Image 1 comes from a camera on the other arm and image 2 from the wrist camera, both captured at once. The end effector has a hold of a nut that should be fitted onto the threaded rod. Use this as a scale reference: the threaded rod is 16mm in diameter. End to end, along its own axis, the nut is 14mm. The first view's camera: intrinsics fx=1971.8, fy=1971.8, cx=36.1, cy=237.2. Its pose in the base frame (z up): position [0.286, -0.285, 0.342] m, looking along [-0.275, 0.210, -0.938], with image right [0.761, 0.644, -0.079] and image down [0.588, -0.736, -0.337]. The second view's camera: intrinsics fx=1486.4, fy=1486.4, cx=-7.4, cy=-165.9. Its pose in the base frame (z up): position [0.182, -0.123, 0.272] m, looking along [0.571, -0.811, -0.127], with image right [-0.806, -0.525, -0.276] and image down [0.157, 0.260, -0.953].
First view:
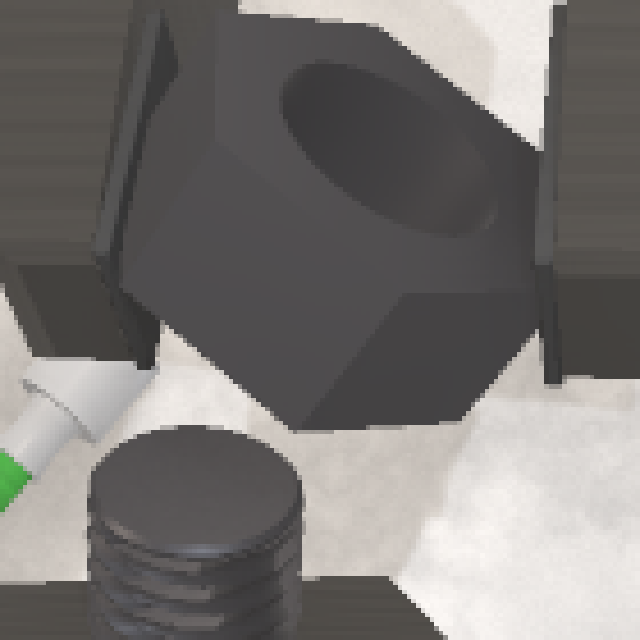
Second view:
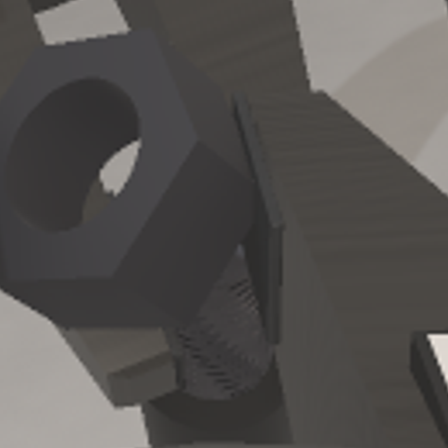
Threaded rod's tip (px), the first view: (195, 483)
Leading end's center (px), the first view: (288, 287)
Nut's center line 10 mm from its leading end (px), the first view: (361, 185)
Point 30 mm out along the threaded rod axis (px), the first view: (199, 105)
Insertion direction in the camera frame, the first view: [0.03, 0.87, 0.49]
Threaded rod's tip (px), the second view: (199, 220)
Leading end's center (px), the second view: (145, 207)
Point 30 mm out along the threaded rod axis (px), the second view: (182, 81)
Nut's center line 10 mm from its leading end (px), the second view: (91, 167)
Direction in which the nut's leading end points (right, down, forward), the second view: [0.61, 0.54, 0.58]
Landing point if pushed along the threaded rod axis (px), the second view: (156, 266)
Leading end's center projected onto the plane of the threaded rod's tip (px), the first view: (282, 455)
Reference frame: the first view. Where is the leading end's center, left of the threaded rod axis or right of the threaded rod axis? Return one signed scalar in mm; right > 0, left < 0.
6.2
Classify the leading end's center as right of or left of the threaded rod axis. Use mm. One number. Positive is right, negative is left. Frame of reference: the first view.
6.2
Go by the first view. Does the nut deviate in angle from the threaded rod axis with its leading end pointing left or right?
Left
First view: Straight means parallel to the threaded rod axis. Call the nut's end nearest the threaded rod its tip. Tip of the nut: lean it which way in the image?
Right
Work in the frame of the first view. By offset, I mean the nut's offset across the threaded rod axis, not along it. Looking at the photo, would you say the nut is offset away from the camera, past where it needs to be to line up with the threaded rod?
Yes
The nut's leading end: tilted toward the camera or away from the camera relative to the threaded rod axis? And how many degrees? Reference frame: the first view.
Away, 9 deg
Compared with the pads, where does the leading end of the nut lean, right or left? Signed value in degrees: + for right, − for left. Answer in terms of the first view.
-35
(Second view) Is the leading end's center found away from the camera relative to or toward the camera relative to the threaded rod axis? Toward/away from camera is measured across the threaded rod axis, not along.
Toward
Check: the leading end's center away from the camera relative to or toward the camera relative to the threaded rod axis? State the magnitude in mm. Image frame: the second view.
Toward, 4.8 mm
